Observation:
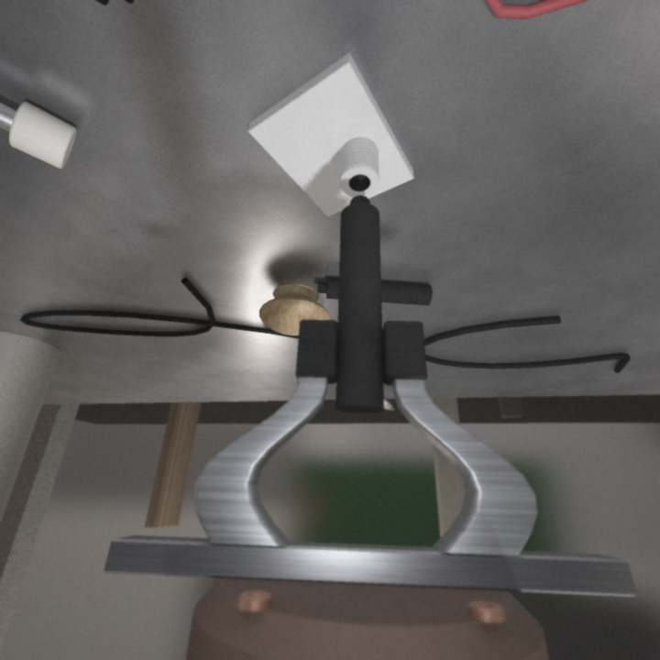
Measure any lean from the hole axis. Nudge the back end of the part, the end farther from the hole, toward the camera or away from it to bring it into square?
Toward the camera
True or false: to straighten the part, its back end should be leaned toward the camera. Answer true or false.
true
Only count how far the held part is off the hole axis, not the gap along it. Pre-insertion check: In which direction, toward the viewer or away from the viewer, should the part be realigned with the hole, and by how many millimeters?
Away from the viewer, 1 mm
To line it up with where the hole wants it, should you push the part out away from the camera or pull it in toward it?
Push out
